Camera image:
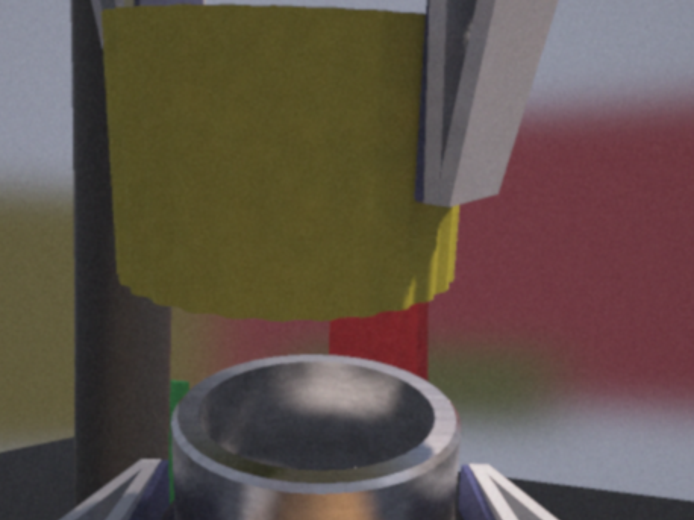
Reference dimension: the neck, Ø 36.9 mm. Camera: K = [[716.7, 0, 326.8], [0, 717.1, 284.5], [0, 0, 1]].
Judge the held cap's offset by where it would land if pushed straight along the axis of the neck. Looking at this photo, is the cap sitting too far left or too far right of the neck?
It's sitting too far left.
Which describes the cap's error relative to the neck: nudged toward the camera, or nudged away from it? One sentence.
It's nudged away from the camera.
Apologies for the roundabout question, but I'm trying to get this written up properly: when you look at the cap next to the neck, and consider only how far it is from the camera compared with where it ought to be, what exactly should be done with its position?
Move it closer to the camera
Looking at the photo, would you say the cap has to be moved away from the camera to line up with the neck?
No
